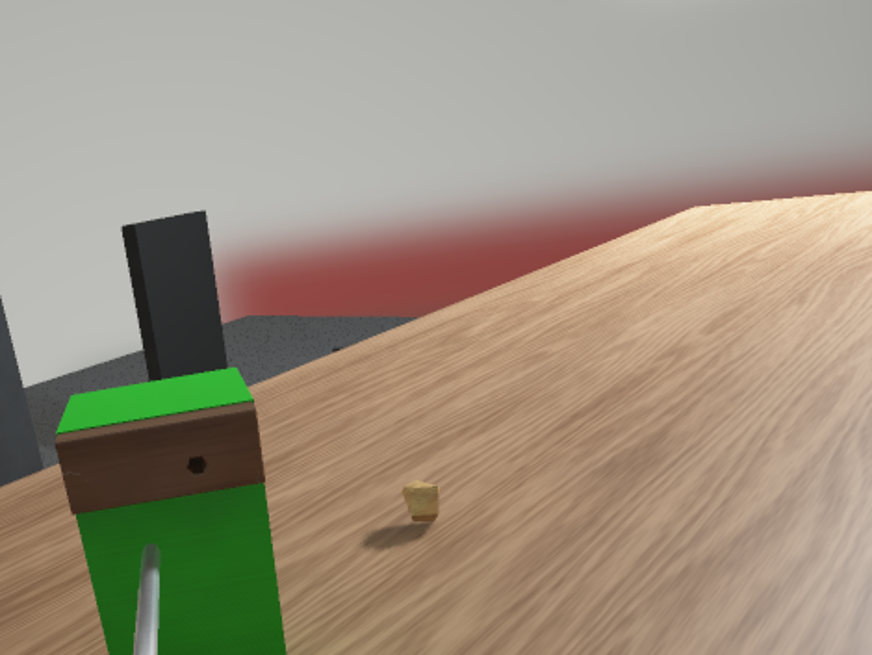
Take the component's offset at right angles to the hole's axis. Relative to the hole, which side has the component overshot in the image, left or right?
Left
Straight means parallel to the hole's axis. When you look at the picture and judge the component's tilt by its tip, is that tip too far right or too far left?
The tip is too far right.
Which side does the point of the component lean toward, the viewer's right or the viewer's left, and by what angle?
The viewer's right, 1.6°
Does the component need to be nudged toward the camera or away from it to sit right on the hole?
Toward it
